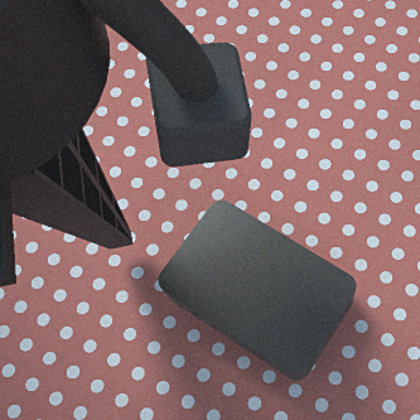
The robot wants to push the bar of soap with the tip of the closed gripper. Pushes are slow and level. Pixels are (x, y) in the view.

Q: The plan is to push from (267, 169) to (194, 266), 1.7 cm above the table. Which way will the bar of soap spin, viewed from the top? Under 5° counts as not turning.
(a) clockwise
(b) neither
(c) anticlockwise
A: c
